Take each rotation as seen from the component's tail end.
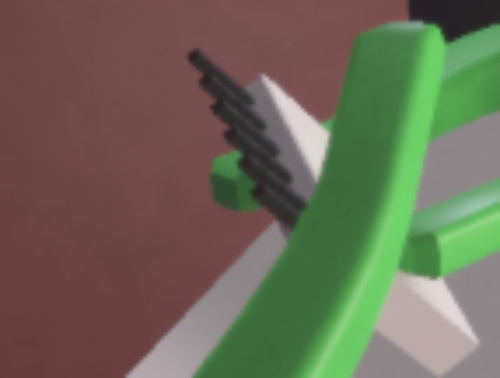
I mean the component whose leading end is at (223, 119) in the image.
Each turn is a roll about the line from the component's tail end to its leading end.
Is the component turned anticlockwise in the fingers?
Yes
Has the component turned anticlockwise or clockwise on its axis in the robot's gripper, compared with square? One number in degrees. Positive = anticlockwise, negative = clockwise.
29
